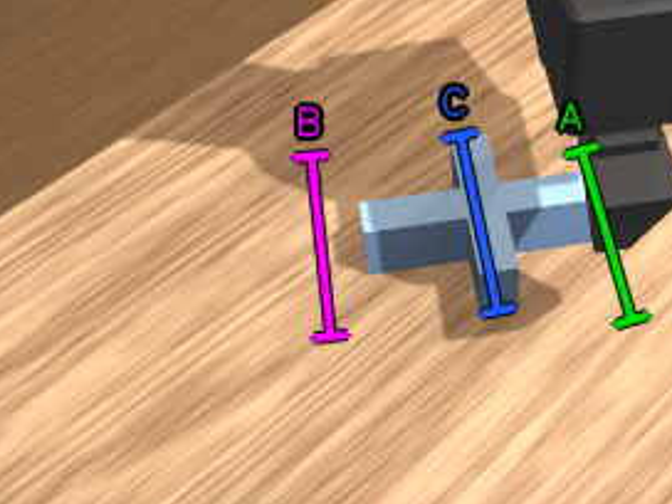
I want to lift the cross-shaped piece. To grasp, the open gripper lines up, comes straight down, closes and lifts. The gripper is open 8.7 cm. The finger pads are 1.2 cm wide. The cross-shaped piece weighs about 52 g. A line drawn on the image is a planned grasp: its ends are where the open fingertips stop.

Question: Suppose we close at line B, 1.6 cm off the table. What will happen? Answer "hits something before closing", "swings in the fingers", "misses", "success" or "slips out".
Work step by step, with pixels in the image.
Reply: Open fingertips: [311, 156] and [330, 336]
Way in: clear.
Between the pads: nothing. They close 1.1 cm to the side of it.
Answer: misses
